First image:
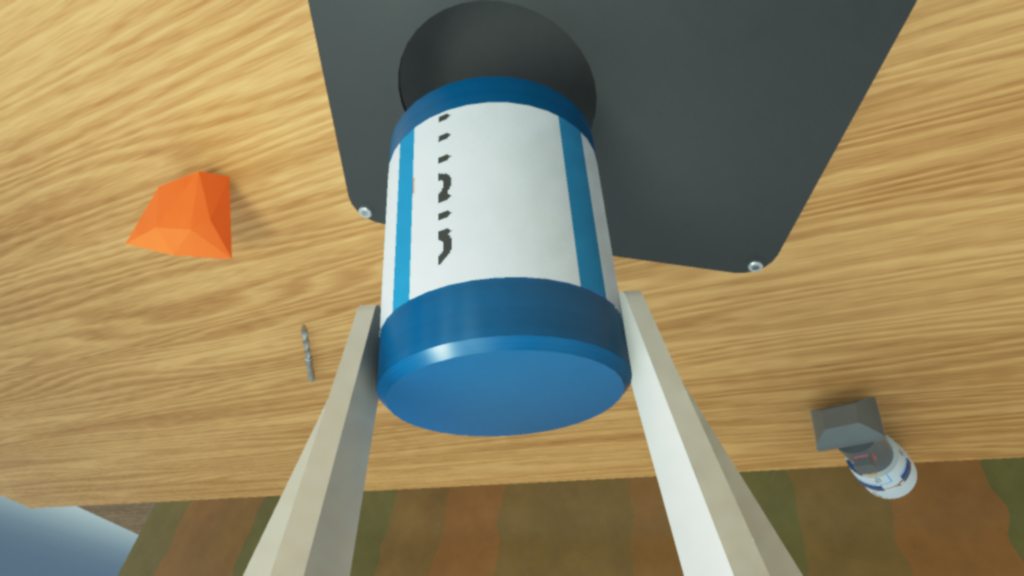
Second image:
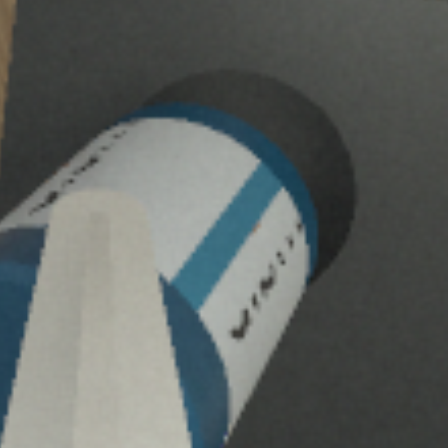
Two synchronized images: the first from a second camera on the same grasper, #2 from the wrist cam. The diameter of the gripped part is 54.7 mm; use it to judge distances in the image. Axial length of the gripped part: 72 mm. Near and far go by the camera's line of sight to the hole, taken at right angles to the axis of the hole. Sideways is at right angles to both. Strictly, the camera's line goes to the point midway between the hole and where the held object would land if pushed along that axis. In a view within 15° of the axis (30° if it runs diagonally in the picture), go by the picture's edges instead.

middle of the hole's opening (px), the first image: [496, 100]
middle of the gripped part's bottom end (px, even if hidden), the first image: [492, 151]
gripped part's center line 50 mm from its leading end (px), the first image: [500, 311]
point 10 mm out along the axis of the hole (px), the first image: [490, 120]
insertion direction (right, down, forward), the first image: [0.15, -0.75, 0.64]
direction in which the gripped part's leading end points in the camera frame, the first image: [-0.06, -0.86, 0.51]
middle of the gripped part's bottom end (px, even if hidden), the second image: [196, 217]
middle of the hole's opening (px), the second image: [229, 191]
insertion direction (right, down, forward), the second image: [0.24, -0.24, 0.94]
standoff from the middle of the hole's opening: 0.0174 m
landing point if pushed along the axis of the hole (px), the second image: [209, 195]
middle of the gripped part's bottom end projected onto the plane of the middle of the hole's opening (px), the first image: [502, 114]
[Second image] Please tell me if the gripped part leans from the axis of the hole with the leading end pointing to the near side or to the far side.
near side
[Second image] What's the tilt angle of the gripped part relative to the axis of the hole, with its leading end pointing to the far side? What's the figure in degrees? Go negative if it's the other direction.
-14.4
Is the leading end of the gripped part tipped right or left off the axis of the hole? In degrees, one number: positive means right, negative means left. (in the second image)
4.9
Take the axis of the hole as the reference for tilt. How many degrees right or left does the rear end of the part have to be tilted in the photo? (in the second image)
4.9° right.
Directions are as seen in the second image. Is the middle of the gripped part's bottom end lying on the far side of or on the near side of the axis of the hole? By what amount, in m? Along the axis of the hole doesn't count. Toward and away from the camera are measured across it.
far side, 0.0032 m
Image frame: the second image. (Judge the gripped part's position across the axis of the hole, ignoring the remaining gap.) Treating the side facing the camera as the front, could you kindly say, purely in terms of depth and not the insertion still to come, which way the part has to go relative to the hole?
Toward the front
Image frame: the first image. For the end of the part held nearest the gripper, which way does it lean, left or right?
right
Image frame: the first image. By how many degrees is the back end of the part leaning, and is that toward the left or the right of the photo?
13.7°, toward the right.
